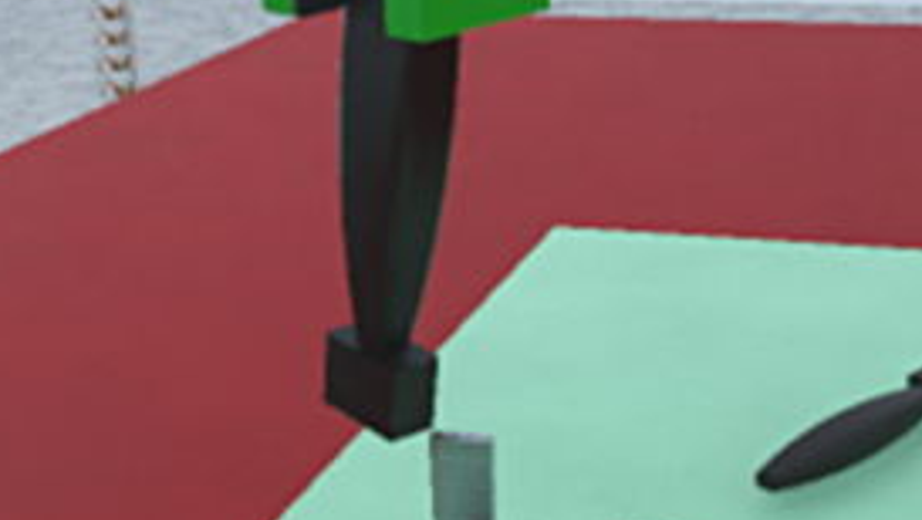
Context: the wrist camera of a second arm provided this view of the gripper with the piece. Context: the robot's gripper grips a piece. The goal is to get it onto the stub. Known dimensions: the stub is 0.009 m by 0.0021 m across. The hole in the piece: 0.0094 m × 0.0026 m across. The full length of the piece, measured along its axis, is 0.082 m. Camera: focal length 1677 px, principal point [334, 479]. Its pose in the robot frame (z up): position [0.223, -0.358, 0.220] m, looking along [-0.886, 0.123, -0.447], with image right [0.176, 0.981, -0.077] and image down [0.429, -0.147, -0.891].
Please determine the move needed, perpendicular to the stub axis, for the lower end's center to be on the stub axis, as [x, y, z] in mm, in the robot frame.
[5.8, 10.3, 0.0]
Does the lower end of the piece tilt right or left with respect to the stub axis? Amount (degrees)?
left, 7°
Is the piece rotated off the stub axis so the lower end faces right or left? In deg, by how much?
left, 7°
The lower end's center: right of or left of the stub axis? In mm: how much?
left, 11 mm
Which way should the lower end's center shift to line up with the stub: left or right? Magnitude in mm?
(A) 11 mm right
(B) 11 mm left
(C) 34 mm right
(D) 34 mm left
A
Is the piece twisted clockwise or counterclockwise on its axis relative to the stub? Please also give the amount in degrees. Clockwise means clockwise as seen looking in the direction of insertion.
clockwise, 29°
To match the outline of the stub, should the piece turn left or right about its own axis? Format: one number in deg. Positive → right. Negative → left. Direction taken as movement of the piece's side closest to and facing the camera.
29
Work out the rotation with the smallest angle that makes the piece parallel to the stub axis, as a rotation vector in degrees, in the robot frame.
[6, -5, 0]
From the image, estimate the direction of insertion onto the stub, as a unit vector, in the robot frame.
[0.00, 0.00, -1.00]
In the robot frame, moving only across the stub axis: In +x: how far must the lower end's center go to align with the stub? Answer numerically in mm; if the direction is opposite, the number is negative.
6
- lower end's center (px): [377, 415]
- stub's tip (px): [460, 433]
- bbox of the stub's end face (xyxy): [432, 428, 489, 437]
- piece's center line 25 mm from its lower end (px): [388, 246]
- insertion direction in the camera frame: [0.08, 0.89, 0.45]
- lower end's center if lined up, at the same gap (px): [460, 421]
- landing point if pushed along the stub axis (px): [378, 426]
